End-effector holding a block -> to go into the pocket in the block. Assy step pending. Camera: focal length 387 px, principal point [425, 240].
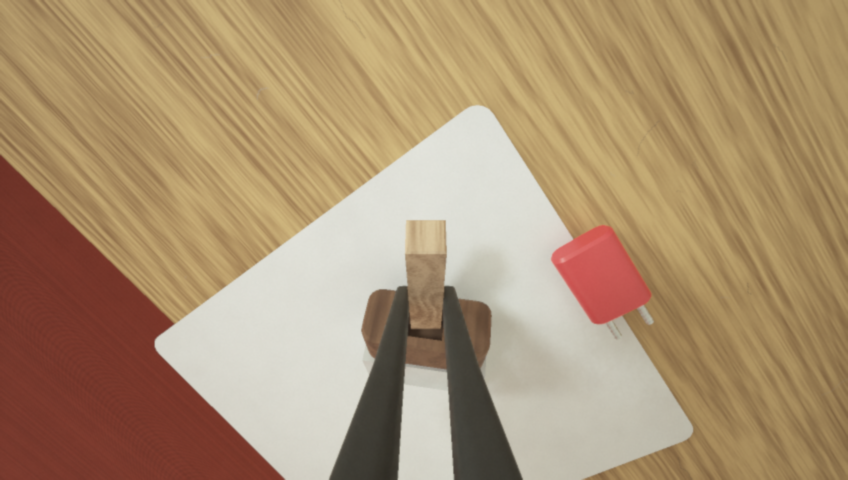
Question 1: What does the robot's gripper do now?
Turn the block 8° clockwise, as seen from its tail end. Then push it straight in.

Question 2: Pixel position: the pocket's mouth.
[425, 321]

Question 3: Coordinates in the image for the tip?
[425, 315]

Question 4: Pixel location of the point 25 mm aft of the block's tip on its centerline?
[425, 294]

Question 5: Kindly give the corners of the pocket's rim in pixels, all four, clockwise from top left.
[411, 302], [445, 306], [441, 340], [405, 335]

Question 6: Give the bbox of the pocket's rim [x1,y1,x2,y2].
[405, 302, 445, 340]

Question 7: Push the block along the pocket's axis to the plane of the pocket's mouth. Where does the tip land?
[425, 321]

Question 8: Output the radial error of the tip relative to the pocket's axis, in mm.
0.4
